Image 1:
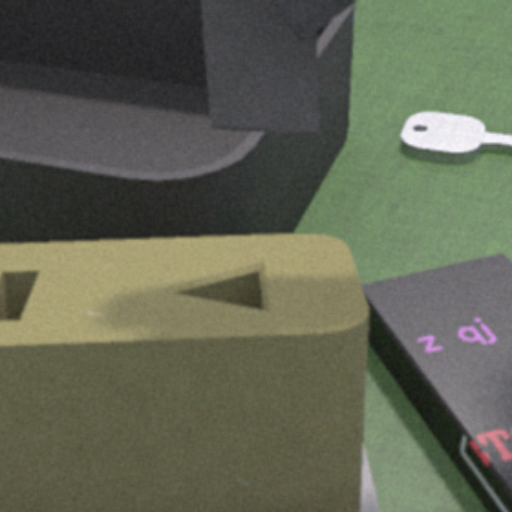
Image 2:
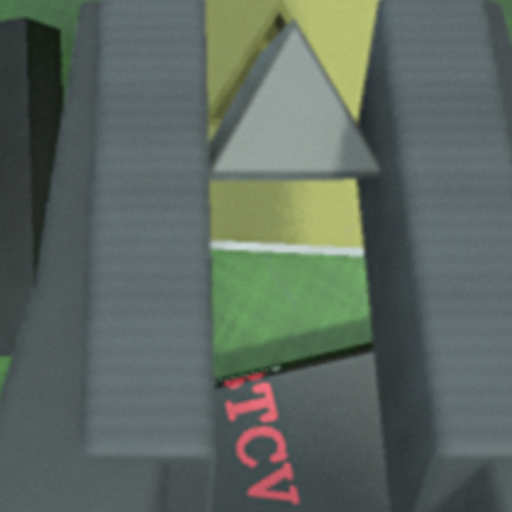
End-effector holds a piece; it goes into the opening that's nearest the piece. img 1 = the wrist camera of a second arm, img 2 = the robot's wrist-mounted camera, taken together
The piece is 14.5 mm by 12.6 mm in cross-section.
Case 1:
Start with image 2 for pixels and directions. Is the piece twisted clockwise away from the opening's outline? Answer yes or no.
No
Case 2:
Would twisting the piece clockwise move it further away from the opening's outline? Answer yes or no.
No
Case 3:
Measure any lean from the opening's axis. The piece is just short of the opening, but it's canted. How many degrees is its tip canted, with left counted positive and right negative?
+2°
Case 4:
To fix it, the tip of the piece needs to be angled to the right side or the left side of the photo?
It needs to be angled to the right side.
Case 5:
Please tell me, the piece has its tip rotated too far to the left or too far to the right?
Too far to the left.
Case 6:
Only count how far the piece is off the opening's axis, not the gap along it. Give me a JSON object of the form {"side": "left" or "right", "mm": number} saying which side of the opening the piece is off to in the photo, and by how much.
{"side": "left", "mm": 3.5}
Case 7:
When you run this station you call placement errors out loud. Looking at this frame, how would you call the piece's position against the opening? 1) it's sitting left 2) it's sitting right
1
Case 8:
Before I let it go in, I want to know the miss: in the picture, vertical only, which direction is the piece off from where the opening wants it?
Down
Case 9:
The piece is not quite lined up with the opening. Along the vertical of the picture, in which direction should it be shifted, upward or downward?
Upward
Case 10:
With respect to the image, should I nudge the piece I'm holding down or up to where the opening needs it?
up
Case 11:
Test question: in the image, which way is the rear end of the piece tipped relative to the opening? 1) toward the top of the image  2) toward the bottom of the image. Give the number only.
1
